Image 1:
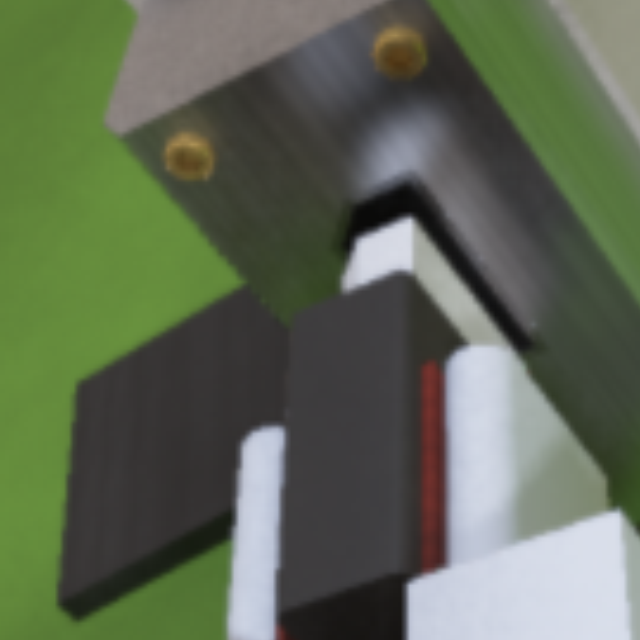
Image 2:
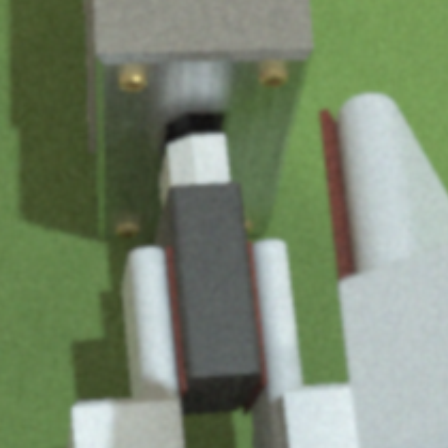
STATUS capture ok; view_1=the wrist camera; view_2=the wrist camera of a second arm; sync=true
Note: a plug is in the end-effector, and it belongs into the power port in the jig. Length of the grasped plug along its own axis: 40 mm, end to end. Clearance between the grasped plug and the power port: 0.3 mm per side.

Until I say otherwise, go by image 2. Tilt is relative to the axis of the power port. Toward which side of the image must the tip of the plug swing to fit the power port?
Right
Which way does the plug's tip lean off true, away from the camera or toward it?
Toward
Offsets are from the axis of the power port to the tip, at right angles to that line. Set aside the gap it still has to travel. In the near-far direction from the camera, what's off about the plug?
It's too far from the camera.
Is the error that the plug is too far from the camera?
Yes
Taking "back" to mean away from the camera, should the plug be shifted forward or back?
forward
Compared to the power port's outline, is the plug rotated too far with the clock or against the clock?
with
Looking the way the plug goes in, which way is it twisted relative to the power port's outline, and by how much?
Clockwise, 2.7°
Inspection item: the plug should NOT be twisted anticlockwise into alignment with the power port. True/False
False
